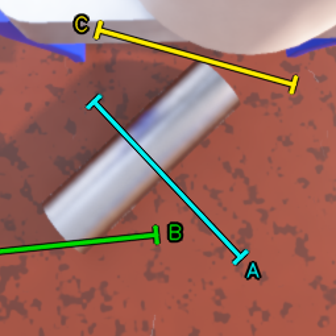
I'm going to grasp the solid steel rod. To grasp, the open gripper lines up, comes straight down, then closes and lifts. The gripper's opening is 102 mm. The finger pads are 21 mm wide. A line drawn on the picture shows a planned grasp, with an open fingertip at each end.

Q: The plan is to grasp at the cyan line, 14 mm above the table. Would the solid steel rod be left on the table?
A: No
